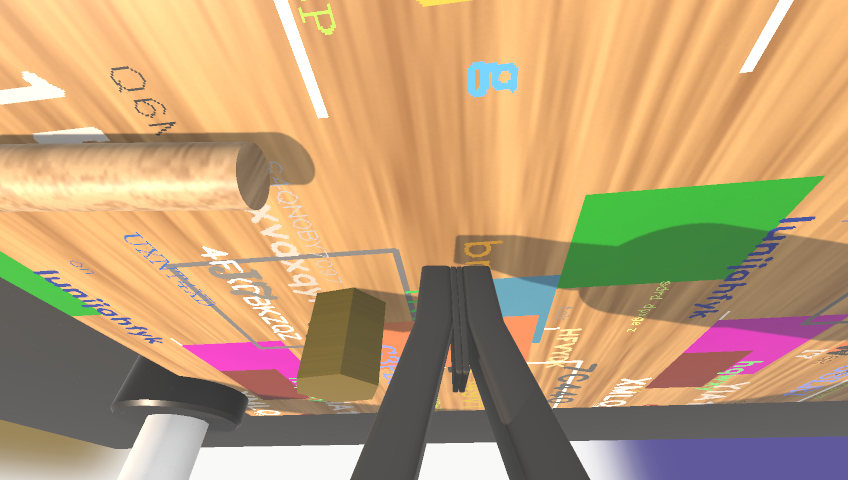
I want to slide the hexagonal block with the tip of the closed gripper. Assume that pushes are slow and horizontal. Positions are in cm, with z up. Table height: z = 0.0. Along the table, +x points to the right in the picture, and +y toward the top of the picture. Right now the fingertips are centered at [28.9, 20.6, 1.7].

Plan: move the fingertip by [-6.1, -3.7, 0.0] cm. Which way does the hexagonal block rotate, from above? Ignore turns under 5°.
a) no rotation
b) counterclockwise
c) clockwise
b

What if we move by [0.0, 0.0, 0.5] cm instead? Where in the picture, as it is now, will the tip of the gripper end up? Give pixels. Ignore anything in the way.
[455, 292]
